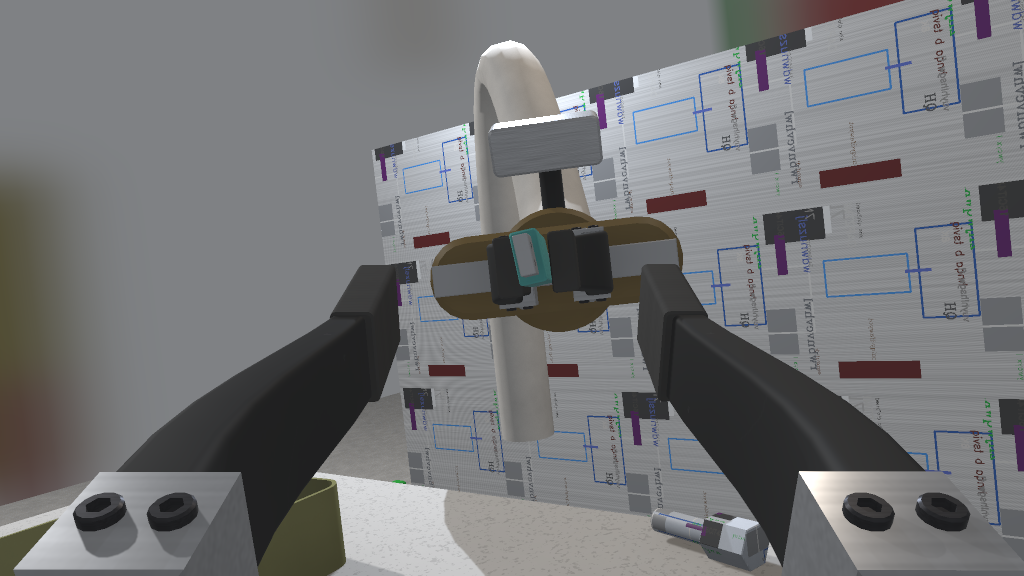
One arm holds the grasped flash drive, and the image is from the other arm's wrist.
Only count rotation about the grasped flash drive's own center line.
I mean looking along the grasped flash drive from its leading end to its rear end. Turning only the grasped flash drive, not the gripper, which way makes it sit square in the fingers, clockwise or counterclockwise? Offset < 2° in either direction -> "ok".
clockwise
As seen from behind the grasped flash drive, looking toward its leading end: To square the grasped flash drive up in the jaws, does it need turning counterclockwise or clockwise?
counterclockwise
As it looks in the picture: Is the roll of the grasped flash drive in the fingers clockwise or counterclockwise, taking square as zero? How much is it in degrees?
counterclockwise, 6°
